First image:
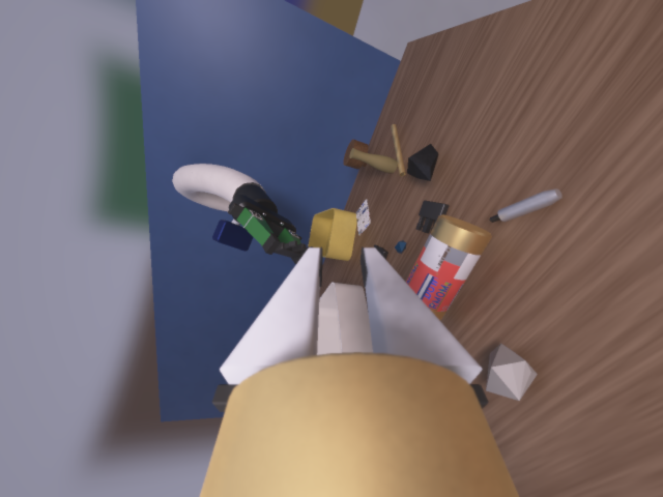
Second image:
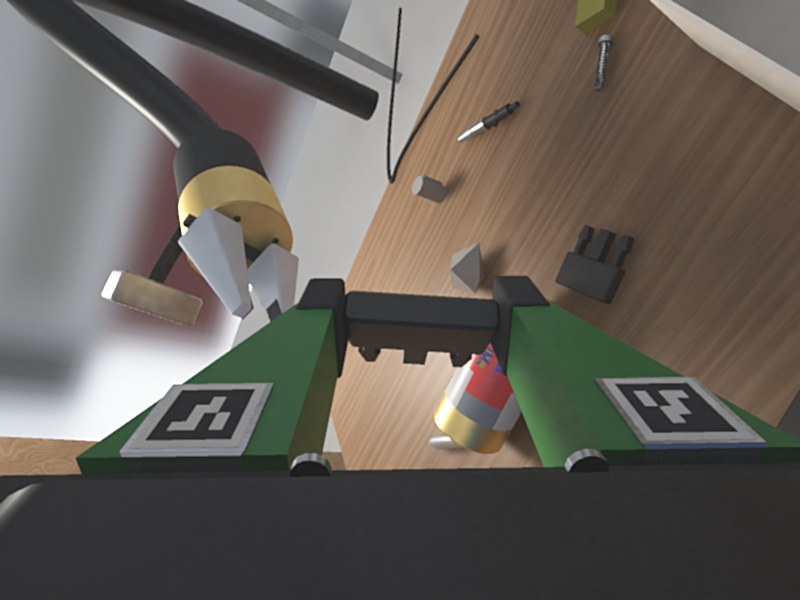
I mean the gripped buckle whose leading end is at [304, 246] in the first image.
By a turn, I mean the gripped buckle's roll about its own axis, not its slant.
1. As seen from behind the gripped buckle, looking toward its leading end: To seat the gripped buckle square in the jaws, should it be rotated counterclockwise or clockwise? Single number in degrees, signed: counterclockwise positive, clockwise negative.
4
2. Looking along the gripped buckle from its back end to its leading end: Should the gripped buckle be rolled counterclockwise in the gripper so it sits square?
Yes
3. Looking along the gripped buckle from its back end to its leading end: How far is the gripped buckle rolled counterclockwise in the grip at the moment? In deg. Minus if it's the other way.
-4
